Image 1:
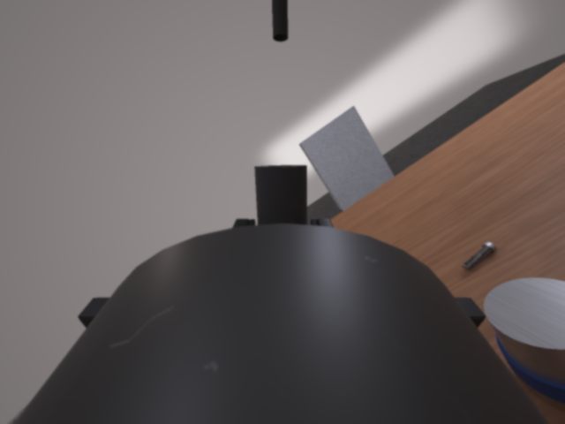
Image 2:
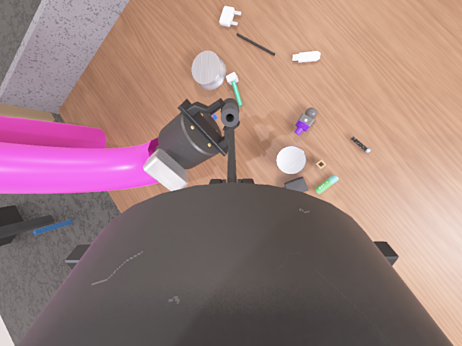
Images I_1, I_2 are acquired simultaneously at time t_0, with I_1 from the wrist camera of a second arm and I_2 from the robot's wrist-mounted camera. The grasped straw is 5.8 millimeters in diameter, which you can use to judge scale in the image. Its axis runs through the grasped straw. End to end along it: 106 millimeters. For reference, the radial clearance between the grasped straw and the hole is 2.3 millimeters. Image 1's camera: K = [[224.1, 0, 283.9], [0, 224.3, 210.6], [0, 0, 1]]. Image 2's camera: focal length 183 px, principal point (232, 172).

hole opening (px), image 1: (280, 165)
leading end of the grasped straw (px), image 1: (280, 38)
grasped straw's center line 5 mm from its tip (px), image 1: (280, 22)
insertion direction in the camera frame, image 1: [0.02, 0.97, 0.23]
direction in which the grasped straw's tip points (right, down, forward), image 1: [0.02, 0.97, 0.23]
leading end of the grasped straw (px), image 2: (231, 131)
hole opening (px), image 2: (229, 118)
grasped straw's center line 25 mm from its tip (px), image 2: (231, 141)
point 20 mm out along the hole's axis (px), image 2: (229, 123)
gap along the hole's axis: 47.2 mm
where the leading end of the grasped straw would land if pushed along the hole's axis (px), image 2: (231, 118)
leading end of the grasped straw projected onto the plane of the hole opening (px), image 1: (283, 165)
